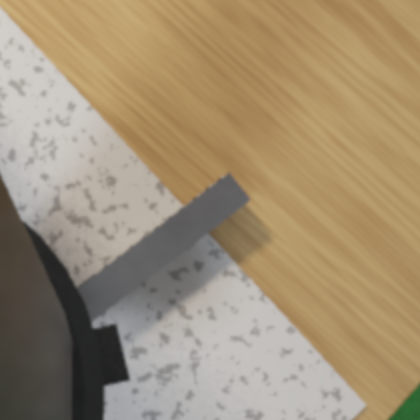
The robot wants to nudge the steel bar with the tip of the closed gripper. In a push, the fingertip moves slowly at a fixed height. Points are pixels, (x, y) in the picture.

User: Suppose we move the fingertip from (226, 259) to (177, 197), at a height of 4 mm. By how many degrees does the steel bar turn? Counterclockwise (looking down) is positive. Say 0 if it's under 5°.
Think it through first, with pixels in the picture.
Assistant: In the picture, it goes mostly up.
The center of mass is at (137, 263).
The push's line passes right of the center of mass.
Pushing up, right of the center of mass, turns it counterclockwise.
Answer: 28
